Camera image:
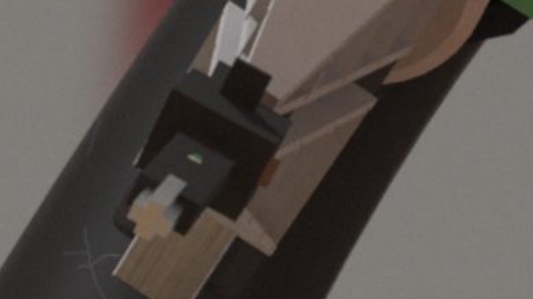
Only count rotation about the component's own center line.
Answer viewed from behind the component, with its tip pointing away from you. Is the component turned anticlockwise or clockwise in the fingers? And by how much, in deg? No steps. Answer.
Clockwise, 5 degrees
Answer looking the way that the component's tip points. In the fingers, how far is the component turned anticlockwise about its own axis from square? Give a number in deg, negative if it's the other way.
-5
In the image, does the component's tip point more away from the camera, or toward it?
Toward
